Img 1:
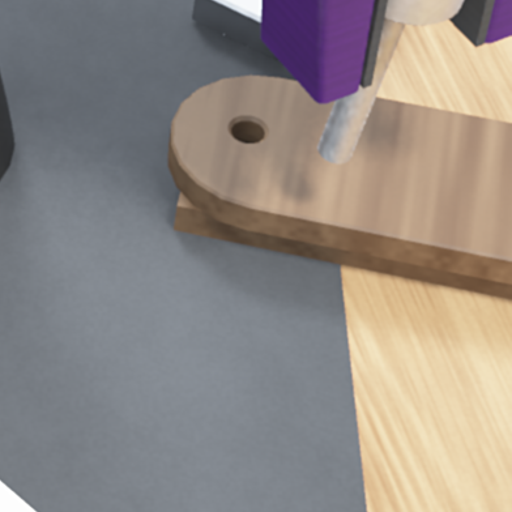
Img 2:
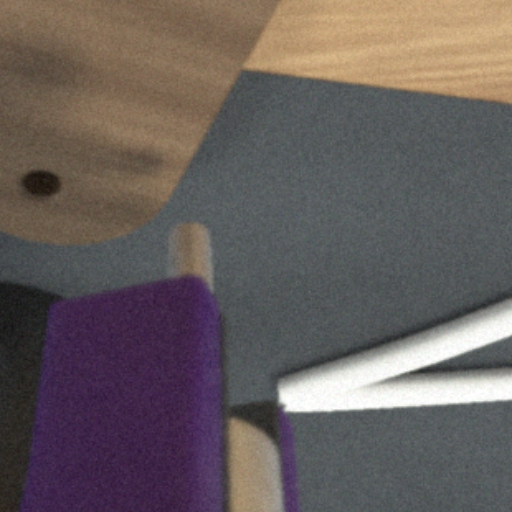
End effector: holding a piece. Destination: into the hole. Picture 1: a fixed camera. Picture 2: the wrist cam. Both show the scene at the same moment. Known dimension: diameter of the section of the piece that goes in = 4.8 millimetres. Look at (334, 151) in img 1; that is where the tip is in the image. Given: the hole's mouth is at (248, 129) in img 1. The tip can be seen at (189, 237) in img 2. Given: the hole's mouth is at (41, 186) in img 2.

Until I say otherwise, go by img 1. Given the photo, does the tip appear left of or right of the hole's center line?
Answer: right
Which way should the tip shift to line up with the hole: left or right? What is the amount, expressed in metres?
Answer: left, 0.0126 m
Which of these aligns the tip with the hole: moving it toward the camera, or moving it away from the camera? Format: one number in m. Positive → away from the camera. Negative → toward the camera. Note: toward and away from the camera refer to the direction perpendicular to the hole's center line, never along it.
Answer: 0.0150
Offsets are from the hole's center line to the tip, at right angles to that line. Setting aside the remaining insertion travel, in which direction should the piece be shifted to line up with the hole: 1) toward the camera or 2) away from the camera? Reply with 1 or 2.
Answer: 2
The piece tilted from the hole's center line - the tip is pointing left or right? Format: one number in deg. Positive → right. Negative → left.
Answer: -6.8
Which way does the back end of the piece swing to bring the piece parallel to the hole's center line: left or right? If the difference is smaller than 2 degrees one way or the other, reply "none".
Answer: left
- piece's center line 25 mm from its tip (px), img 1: (388, 17)
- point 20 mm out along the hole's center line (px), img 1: (266, 28)
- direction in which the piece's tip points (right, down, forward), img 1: [-0.16, 0.69, 0.70]
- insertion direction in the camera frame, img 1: [-0.04, 0.71, 0.70]
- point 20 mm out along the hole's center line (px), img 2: (27, 318)
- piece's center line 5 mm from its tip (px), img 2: (190, 269)
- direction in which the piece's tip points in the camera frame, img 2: [-0.02, -0.73, 0.69]
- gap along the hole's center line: 0.0132 m
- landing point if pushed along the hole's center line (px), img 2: (190, 152)
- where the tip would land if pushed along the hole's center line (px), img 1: (319, 216)
